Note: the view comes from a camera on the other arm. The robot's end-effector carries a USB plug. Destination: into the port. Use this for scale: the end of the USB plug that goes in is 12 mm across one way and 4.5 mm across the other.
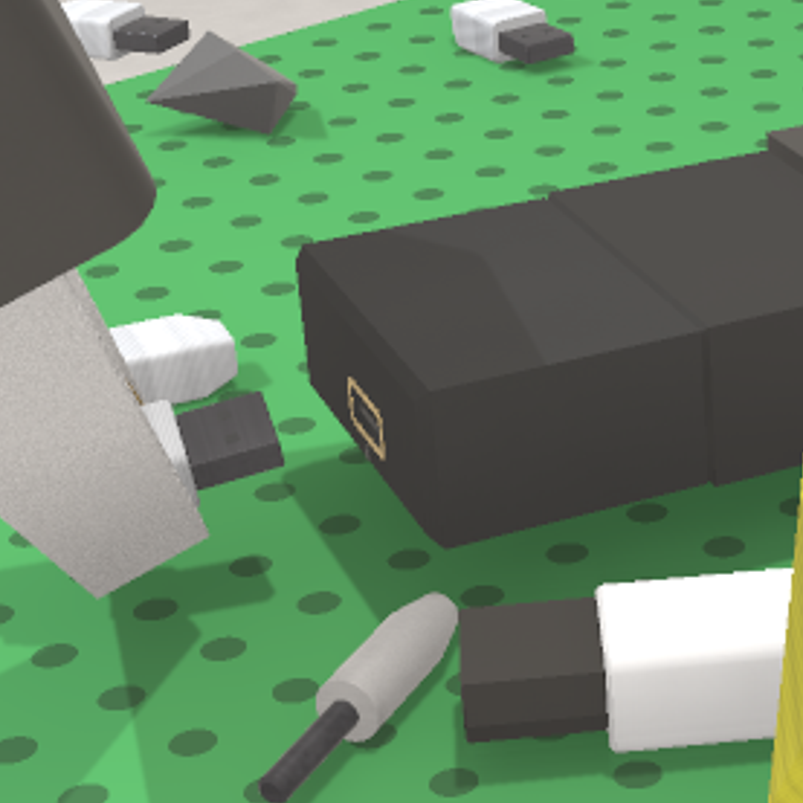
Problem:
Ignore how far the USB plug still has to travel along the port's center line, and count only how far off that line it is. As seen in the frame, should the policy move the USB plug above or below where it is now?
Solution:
Below
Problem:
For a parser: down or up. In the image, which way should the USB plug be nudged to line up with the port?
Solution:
down
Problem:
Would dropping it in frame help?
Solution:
Yes
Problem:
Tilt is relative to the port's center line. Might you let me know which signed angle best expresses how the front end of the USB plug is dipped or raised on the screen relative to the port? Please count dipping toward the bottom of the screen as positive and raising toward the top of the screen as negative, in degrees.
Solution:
-3.4°
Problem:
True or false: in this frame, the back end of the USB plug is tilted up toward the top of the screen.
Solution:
False
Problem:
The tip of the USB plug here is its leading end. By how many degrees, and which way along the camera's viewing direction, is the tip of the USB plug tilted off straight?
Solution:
9.1° toward the camera
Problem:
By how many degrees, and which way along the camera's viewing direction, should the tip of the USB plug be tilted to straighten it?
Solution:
9.1° away from the camera
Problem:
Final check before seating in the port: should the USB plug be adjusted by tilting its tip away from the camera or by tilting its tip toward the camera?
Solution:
It should be adjusted by tilting its tip 9.1° away from the camera.
